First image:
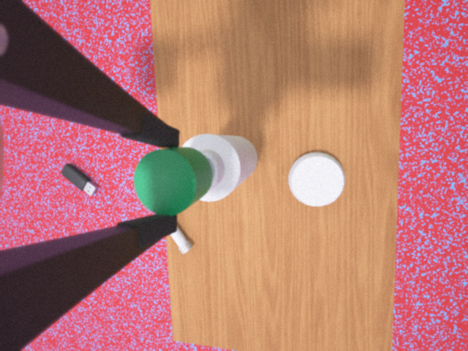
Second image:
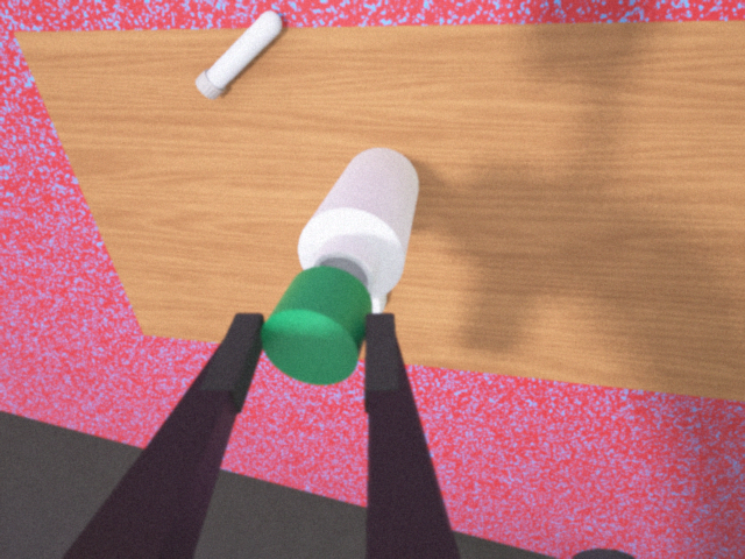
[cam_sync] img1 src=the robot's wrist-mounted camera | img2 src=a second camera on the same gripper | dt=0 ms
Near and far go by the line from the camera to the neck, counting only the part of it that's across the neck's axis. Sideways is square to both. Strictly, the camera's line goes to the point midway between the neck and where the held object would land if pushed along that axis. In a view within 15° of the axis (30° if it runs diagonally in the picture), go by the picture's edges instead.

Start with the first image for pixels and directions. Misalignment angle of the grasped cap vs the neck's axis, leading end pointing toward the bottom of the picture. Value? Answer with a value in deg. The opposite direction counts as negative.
-1

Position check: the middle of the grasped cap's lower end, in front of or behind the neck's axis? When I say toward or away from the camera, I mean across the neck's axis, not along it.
behind
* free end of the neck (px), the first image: (197, 171)
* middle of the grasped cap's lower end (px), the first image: (185, 174)
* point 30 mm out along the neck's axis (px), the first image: (175, 178)
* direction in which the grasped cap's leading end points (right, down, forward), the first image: [0.22, -0.13, 0.97]
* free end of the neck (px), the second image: (341, 281)
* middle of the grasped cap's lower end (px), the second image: (330, 302)
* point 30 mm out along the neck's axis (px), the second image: (319, 333)
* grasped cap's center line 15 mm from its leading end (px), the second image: (317, 330)
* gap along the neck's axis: 15 mm
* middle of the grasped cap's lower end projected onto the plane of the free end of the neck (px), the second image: (340, 278)
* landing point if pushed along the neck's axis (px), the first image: (196, 171)
